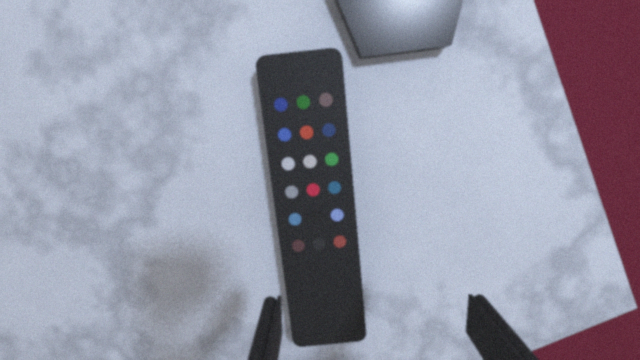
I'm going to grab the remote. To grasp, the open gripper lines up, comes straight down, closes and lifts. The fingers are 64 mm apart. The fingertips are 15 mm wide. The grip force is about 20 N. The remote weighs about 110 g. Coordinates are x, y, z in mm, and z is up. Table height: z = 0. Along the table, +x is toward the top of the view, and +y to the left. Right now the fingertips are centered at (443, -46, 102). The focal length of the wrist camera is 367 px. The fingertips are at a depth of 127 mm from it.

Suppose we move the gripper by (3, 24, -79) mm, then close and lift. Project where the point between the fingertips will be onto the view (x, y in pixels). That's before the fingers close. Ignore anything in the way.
(311, 228)

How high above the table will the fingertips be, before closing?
23 mm

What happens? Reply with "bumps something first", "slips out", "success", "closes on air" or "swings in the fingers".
closes on air

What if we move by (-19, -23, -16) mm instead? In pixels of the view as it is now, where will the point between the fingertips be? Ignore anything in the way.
(425, 333)

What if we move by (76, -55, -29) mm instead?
(513, 91)

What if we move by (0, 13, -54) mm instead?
(332, 252)

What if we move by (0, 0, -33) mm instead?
(362, 270)

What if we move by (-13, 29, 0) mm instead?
(291, 347)

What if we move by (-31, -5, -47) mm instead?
(368, 316)
